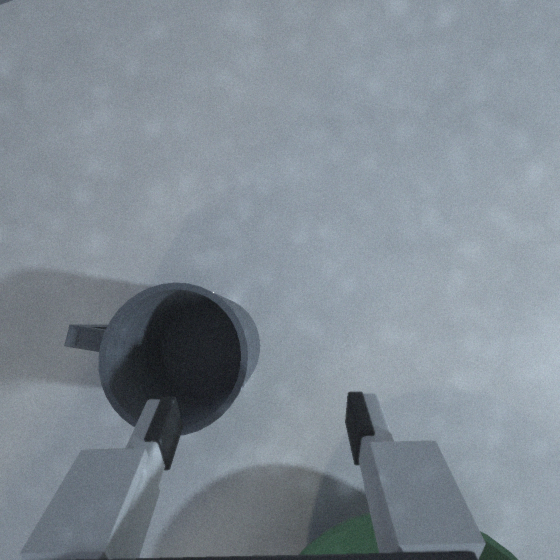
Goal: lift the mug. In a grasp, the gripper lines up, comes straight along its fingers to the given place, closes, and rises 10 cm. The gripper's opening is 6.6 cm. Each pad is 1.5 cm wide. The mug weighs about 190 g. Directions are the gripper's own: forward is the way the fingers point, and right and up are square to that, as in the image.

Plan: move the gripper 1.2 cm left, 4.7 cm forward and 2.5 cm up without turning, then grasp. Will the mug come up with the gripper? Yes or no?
No

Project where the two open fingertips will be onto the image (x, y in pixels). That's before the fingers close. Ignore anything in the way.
(172, 299) and (305, 294)

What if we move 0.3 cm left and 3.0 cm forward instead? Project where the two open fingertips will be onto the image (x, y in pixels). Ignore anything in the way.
(189, 361) and (327, 357)

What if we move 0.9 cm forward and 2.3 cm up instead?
(175, 352) and (345, 347)
